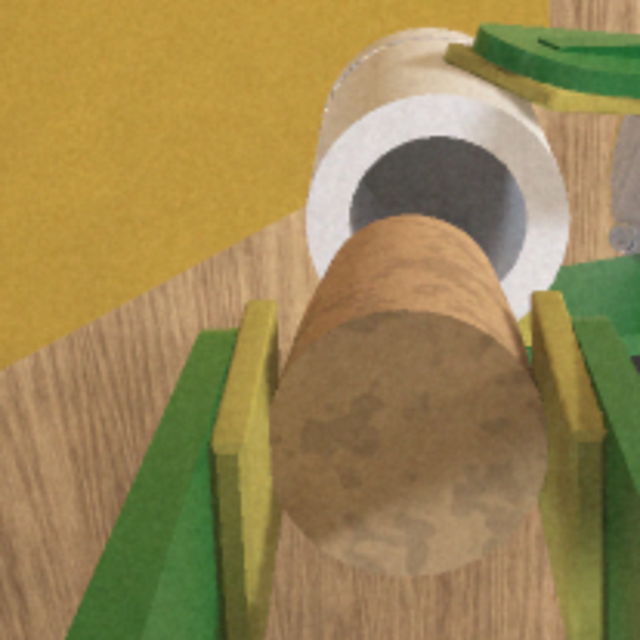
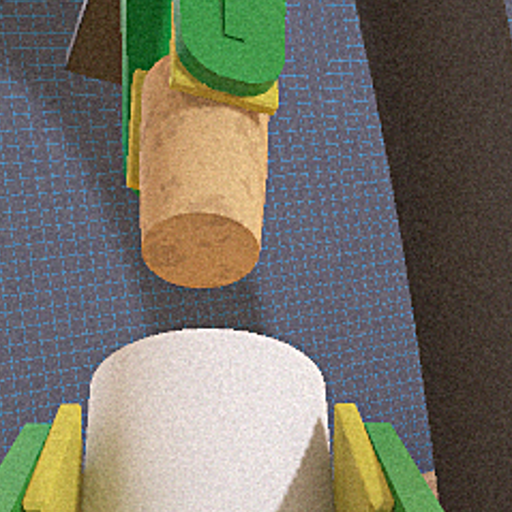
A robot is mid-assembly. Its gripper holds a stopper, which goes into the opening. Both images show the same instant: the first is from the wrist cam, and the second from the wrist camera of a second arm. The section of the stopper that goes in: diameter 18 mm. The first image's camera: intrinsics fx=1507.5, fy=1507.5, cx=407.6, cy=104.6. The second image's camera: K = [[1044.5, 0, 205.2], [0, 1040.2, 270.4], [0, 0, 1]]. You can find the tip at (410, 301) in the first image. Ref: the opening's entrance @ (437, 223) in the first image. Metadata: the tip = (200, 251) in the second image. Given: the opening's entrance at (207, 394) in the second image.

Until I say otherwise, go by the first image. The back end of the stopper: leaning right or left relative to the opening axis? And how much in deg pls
left, 1°

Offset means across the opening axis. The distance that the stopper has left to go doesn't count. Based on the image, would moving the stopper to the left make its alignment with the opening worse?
Yes

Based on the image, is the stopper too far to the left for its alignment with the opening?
Yes

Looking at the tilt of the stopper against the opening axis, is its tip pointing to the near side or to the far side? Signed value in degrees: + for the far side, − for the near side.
2

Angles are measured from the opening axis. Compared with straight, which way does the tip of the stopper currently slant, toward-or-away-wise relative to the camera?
Away from the camera

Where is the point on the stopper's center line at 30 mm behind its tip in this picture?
(407, 441)

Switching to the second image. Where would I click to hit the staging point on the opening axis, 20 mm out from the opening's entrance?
(207, 258)

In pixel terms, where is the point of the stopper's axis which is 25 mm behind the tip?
(204, 122)

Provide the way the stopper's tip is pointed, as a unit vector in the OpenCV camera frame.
[-0.02, 0.78, -0.63]

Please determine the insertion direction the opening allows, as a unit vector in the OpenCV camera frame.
[0.00, 0.79, -0.61]

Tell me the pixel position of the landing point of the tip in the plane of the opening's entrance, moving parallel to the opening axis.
(200, 407)

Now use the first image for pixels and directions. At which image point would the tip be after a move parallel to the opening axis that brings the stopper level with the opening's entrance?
(406, 221)
